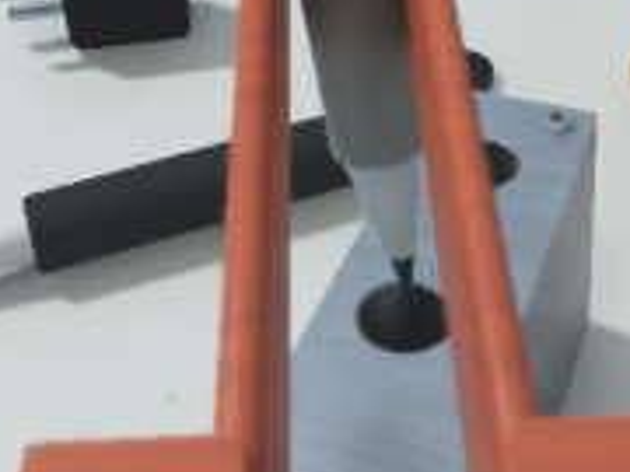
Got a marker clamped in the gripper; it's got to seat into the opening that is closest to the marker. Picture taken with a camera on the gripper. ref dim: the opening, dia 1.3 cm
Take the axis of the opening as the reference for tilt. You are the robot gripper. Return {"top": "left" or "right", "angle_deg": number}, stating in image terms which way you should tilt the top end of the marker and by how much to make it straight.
{"top": "right", "angle_deg": 6.7}
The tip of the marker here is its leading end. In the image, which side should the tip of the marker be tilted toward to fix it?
Left
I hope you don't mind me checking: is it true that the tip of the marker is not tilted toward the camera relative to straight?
No
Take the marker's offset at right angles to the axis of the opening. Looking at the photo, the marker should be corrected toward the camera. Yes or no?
No
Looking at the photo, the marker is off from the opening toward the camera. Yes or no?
Yes
